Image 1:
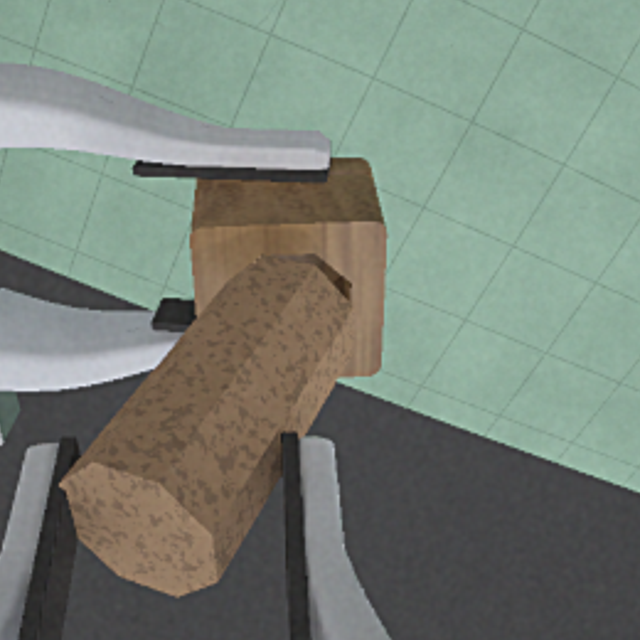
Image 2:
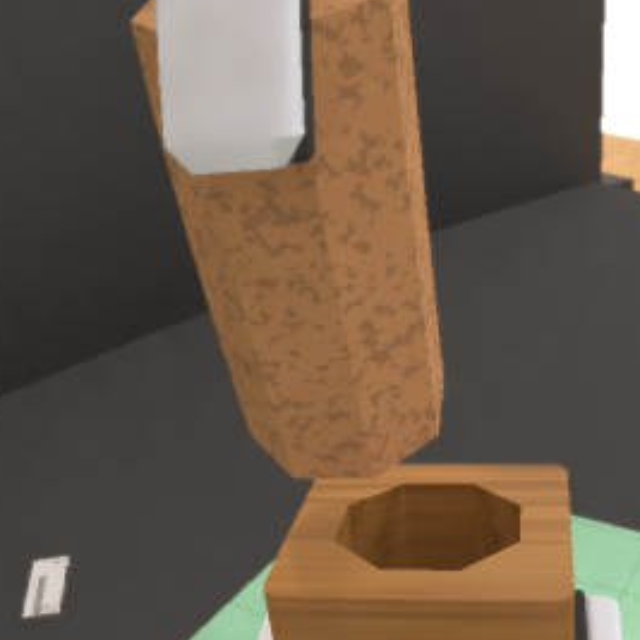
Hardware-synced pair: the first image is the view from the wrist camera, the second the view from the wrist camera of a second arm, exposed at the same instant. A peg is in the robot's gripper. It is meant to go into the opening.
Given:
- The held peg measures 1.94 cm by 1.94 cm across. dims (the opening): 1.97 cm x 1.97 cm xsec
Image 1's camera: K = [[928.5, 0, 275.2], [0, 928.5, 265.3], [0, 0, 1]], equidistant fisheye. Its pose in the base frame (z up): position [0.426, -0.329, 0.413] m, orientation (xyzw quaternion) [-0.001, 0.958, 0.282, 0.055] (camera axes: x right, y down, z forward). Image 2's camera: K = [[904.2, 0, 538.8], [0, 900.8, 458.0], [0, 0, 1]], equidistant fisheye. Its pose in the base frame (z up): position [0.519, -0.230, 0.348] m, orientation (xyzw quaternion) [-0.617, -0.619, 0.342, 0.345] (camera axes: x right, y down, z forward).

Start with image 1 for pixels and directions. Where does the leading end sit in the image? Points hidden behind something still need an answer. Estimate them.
(290, 316)

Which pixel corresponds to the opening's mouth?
(290, 306)

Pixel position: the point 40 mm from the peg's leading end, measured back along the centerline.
(157, 504)

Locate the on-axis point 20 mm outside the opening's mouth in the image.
(295, 385)

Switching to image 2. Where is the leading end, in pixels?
(348, 407)

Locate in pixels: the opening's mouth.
(429, 522)

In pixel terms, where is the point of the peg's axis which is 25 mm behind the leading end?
(306, 203)

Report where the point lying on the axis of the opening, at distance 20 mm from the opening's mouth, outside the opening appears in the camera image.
(420, 347)

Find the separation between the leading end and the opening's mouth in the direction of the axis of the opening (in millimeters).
13.7 mm

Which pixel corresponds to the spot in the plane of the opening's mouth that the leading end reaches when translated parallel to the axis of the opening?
(359, 524)

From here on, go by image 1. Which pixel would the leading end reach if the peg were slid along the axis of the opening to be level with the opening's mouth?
(286, 265)

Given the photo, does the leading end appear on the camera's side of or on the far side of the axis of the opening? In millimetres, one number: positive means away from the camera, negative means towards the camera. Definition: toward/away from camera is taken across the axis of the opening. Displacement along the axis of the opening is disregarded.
-7.8

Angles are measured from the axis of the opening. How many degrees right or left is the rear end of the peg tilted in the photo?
24° left.

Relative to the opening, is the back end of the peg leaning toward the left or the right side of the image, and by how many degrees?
Toward the left side, 24 degrees

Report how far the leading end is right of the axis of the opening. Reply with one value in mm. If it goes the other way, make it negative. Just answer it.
-0.1

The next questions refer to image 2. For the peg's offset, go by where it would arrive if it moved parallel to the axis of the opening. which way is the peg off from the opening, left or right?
left
